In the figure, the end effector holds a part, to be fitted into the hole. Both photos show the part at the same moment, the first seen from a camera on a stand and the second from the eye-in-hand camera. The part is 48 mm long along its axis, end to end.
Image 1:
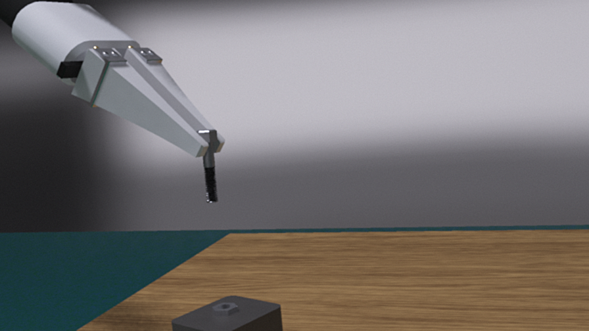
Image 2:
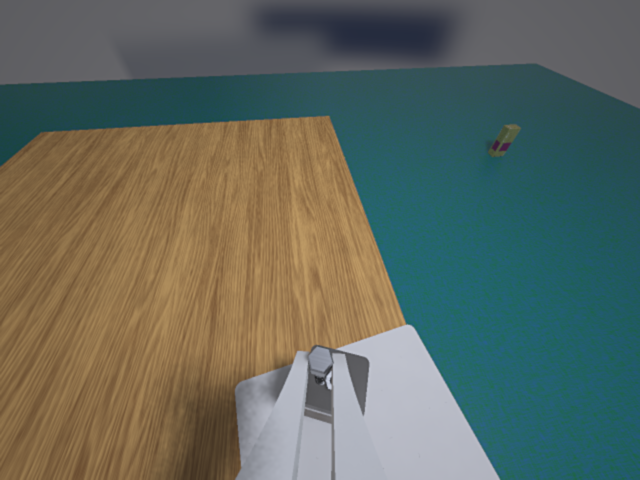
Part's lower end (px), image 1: (212, 201)
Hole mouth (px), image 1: (224, 306)
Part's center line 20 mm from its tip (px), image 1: (209, 172)
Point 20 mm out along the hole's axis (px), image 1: (221, 277)
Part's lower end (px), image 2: (320, 378)
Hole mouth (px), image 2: (334, 380)
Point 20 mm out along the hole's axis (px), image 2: (335, 376)
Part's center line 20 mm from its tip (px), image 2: (320, 371)
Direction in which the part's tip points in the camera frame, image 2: [0.00, 0.65, 0.76]
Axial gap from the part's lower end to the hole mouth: 68.0 mm
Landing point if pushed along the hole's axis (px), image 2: (319, 393)
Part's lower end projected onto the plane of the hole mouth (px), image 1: (222, 299)
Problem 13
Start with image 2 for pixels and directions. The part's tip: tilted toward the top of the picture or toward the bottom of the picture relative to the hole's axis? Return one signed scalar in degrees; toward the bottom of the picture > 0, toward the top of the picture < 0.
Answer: +1
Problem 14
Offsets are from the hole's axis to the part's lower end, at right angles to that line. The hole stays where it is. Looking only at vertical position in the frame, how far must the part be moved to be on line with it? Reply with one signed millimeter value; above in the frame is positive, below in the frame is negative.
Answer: +9.7 mm
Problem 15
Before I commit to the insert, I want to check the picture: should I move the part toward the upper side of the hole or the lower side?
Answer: Move it toward the upper side in the picture.
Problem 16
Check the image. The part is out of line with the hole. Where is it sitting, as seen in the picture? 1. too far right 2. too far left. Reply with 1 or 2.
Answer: 2
